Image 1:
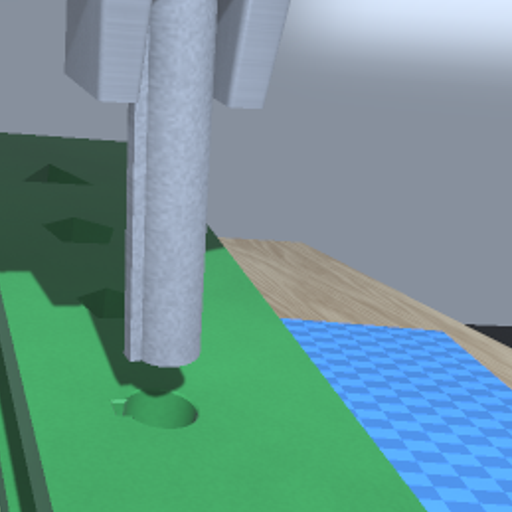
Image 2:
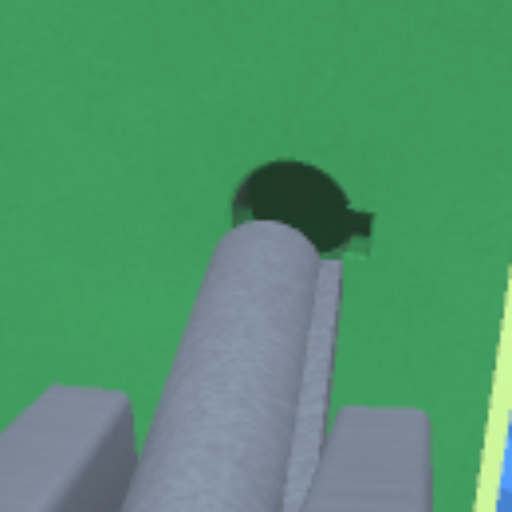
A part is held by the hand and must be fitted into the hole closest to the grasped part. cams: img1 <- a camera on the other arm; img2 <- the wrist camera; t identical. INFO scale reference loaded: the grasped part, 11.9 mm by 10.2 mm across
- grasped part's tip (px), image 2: (266, 274)
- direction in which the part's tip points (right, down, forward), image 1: [-0.04, 0.92, 0.39]
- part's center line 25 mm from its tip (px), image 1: (172, 200)
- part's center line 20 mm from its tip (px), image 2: (243, 365)
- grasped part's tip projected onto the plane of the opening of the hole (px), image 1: (159, 400)
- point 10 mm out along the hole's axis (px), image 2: (269, 256)
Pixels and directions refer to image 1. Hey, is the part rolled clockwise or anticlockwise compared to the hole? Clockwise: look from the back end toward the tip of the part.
anticlockwise
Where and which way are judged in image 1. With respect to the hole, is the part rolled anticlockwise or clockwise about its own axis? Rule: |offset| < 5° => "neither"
anticlockwise
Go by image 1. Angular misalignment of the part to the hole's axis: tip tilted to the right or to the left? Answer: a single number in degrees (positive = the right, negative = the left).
6
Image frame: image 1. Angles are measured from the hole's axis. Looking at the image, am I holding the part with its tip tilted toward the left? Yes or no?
No
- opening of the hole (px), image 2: (290, 222)
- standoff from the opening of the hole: 8.9 mm
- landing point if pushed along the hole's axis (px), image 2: (286, 243)
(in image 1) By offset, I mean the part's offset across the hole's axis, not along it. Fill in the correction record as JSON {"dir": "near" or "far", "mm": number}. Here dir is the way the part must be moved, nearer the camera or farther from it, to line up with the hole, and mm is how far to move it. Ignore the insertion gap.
{"dir": "near", "mm": 2.1}
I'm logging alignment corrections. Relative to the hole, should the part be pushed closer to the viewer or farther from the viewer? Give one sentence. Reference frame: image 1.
It should be pushed closer to the viewer.
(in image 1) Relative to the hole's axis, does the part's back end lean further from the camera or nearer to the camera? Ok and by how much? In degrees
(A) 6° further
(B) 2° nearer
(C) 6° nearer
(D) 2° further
B
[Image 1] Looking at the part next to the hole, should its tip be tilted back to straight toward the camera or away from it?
Its tip should be tilted back toward the camera.
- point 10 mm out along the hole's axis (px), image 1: (170, 351)
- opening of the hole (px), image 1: (161, 407)
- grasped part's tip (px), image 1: (167, 350)
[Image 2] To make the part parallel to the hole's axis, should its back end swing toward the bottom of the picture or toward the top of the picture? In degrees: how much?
1° up
